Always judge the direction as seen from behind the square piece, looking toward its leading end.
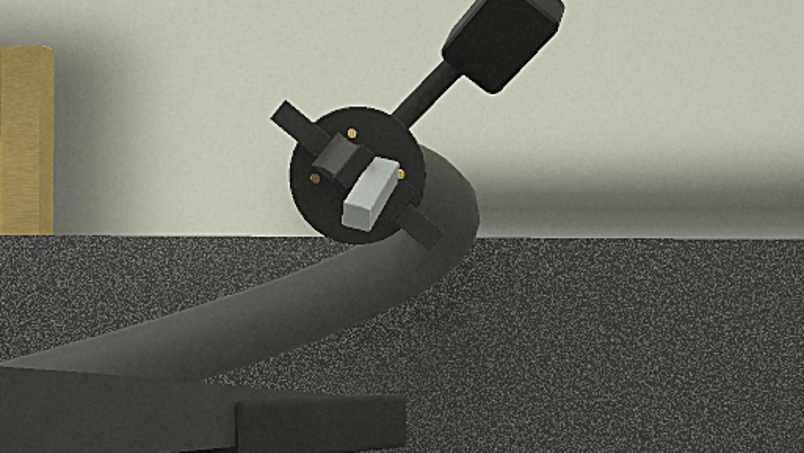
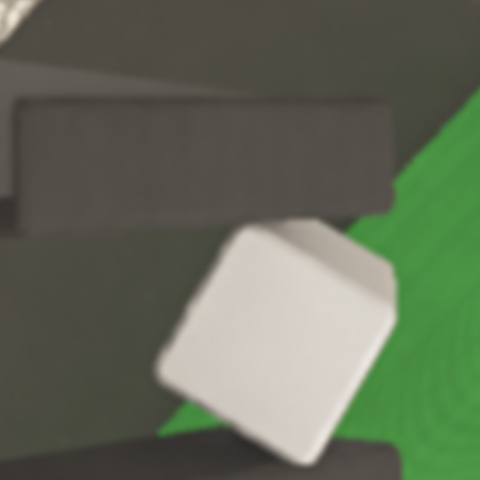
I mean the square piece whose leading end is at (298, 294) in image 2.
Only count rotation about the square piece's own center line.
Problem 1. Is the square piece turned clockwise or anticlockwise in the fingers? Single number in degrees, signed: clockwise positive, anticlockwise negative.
32

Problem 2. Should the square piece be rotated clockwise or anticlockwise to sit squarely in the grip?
Anticlockwise
